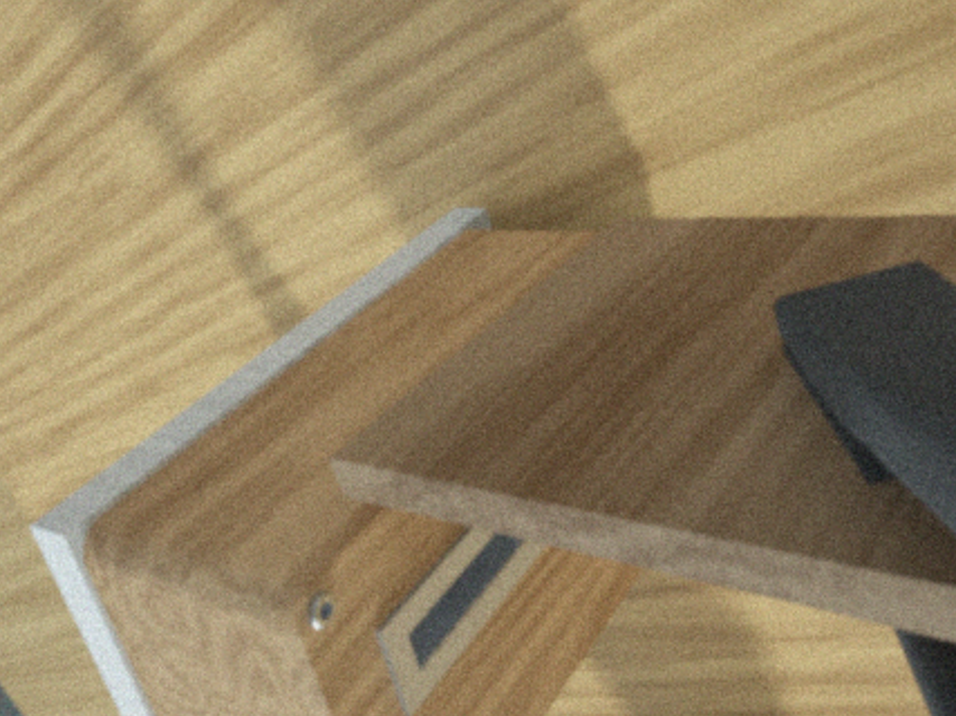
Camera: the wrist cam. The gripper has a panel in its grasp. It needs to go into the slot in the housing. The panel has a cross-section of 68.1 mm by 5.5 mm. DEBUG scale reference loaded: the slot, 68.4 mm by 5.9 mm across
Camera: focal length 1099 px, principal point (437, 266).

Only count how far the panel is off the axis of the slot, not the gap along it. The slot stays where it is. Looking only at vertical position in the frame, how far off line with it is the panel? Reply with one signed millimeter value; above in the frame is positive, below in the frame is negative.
+22 mm
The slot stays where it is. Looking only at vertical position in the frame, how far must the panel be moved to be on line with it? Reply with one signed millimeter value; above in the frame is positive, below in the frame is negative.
-22 mm
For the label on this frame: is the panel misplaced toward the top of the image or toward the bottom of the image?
Top
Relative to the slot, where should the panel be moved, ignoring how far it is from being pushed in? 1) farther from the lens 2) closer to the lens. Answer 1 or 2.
1
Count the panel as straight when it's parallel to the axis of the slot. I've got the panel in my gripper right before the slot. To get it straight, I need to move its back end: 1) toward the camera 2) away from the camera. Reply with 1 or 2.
2
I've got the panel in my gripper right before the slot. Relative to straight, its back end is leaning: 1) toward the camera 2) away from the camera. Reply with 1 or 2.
1
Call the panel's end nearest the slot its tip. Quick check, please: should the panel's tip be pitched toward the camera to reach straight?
Yes
